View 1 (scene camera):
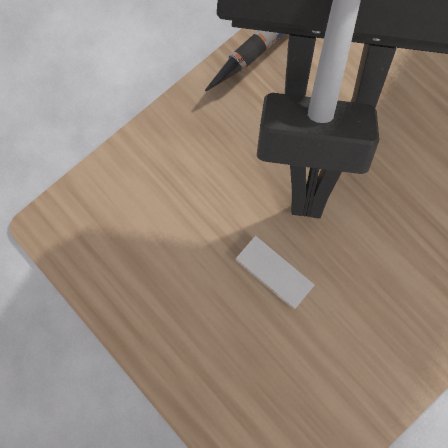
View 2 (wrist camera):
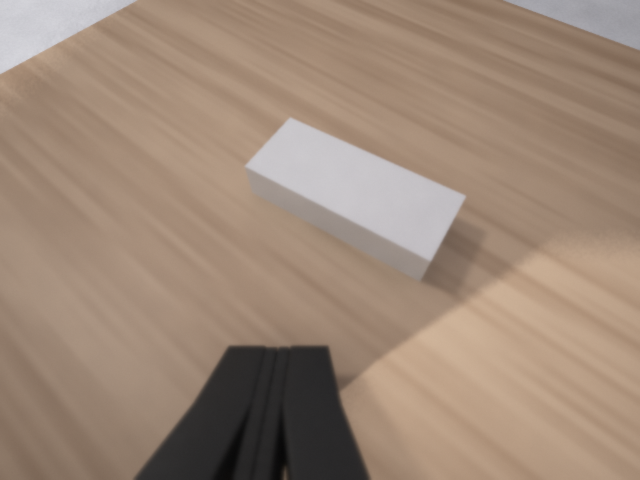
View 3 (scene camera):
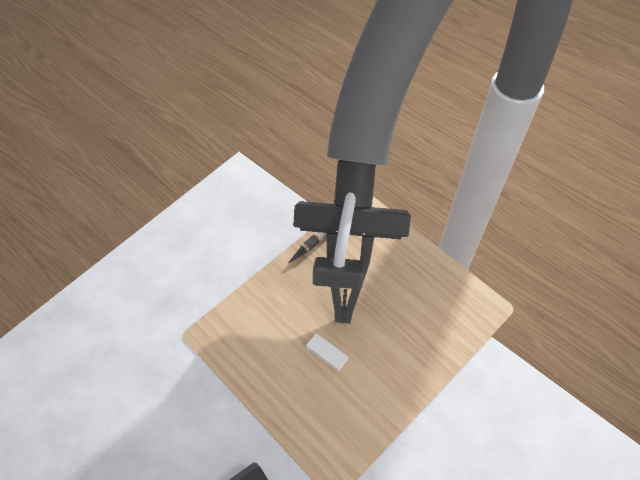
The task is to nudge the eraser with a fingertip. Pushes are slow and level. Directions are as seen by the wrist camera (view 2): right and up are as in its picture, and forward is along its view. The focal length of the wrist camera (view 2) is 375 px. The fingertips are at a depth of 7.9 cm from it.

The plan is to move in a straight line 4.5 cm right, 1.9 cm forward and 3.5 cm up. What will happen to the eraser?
It slides, and turns counterclockwise by about 40° (seen from above).

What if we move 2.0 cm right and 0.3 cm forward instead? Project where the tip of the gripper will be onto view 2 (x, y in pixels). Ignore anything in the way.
[374, 370]

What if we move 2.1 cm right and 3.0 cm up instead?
[381, 230]

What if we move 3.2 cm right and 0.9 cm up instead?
[434, 331]
